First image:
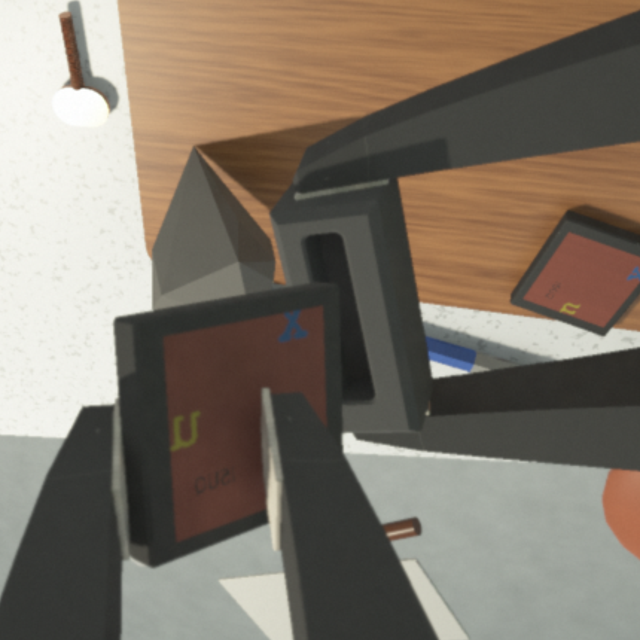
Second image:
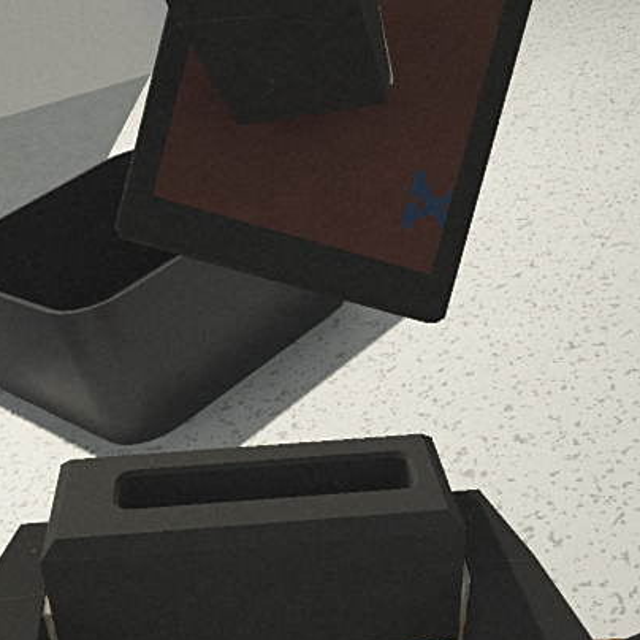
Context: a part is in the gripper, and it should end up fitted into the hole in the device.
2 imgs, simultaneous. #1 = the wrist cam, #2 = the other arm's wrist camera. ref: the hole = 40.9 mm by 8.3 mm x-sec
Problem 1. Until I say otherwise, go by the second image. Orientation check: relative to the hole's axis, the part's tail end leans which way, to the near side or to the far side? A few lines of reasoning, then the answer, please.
If it were straight, the part would be seen about 67° from end-on
It's seen about 95° from end-on
Its tail end leans 95 - 67 = 28° to the far side, so its leading end points to the near side
So: far side
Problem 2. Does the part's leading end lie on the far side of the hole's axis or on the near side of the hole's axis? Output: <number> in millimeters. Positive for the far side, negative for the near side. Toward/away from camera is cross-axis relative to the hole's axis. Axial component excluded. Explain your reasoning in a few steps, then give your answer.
The second image: leading end at [280, 280], hole at [265, 479]
The first image: leading end at [331, 389], hole at [340, 322]
Let g be the gap along the axis, d the offset away from the second image's camera, and s the offset to the right in the second image
s ≈ 3.2 mm
In the second image it looks 22.9 mm out along the axis: 0.82 g + 0.57 d - 0.01 s = 22.9
In the first image it looks 3.7 mm across the axis (right is positive): -0.85 d - 0.52 s = 3.7
Solving: g = 32.4 mm, d = -6.3 mm
So: -6.3
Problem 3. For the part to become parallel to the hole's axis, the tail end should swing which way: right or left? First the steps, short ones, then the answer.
Leading end at [280, 280]
10 mm back along its center line: [302, 196]
If it were straight, that would be at [276, 196]
The difference has a component of 27.1 px right
At about 8.84 px/mm, that's 27.1 / 8.84 = 3.1 mm
Its tail end leans asin(3.1 / 10) = 18° that way, so its leading end points left
So: left
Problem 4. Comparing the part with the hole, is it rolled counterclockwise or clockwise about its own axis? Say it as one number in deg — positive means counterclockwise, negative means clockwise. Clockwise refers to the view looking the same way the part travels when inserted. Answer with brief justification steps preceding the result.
Across its leading end, its midline runs from [120, 236] to [432, 323]
Matched to the hole, that would run from [120, 236] to [431, 323]
So it's rolled about 1° clockwise
So: -1
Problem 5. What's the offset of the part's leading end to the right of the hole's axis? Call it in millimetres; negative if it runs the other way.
3.2
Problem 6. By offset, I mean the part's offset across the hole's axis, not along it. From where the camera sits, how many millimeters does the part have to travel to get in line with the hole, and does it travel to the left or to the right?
3.2 mm, to the left
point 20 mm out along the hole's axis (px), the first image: [317, 370]
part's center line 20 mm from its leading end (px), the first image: [250, 411]
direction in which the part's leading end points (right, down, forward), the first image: [0.77, -0.16, 0.62]
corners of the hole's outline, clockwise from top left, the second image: [121, 473], [405, 452], [416, 484], [116, 507]
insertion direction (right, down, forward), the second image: [0.04, 0.83, 0.55]
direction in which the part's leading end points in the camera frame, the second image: [-0.25, 0.96, 0.09]
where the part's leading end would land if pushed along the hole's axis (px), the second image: [290, 504]
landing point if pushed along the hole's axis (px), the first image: [367, 307]
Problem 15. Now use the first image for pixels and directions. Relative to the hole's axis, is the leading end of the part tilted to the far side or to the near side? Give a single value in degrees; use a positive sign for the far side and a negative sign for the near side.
3
